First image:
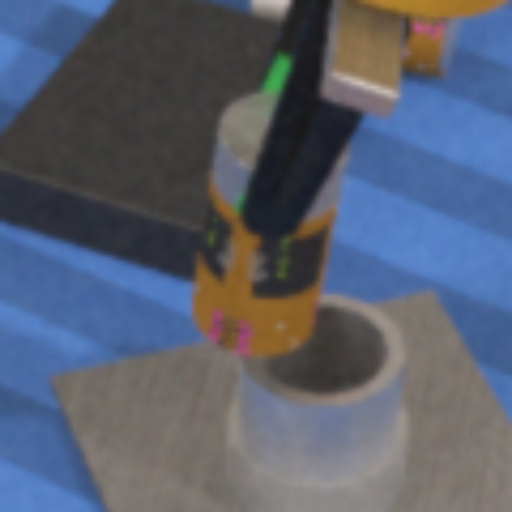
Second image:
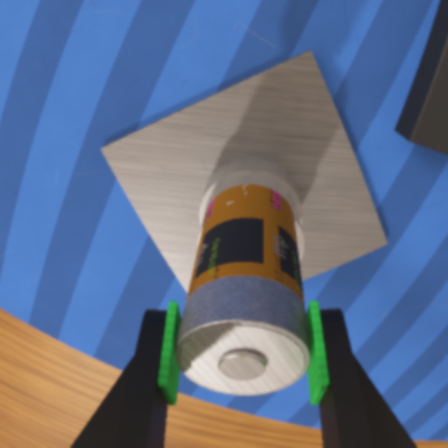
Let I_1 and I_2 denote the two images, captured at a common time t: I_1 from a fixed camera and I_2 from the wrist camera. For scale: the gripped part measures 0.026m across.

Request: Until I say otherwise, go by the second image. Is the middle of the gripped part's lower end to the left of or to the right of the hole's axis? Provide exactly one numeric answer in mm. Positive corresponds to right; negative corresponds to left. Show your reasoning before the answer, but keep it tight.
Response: Tip at (249, 222), hole at (251, 248)
Gap along the axis ≈ 9.0 mm
Pushed straight in, it lands at (249, 209)
Its miss has a component of 1.2 px left
Scale that way ≈ 3.14 px/mm
Offset = 1.2 / 3.14 = 0.4 mm
Answer: -0.4
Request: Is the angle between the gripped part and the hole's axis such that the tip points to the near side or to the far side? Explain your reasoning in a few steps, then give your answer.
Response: If it were straight, the gripped part would be seen about 28° from end-on
It's seen about 34° from end-on
Its tail end leans 34 - 28 = 6° to the far side, so its tip points to the near side
Answer: near side
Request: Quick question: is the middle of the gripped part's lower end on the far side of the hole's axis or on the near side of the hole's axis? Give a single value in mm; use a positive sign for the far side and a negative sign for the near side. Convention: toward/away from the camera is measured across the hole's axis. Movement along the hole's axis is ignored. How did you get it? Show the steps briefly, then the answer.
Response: The second image: tip at (249, 222), hole at (251, 248)
The first image: tip at (253, 313), hole at (321, 348)
Let g be the gap along the axis, d the offset away from the second image's camera, and s the offset to the right in the second image
s ≈ -0.4 mm
In the second image it looks -7.7 mm out along the axis: 0.53 g + 0.85 d = -7.7
In the first image it looks 6.7 mm out along the axis: 0.73 g - 0.02 d + 0.68 s = 6.7
Solving: g = 9.1 mm, d = -14.8 mm
Answer: -14.8
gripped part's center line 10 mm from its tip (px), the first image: (259, 278)
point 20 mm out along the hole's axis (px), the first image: (325, 277)
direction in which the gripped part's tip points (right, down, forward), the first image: [-0.18, 0.72, 0.67]
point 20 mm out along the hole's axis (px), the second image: (251, 285)
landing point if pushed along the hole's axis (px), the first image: (252, 344)
